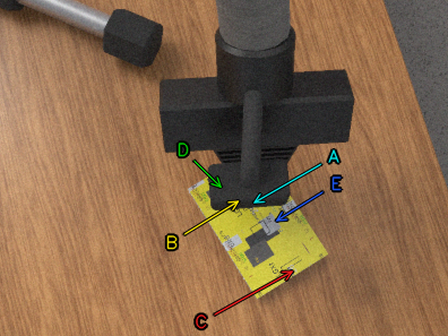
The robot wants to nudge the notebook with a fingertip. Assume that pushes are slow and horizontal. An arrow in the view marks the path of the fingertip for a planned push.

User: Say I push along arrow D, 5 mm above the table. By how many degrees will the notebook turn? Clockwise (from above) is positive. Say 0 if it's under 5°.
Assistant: 0
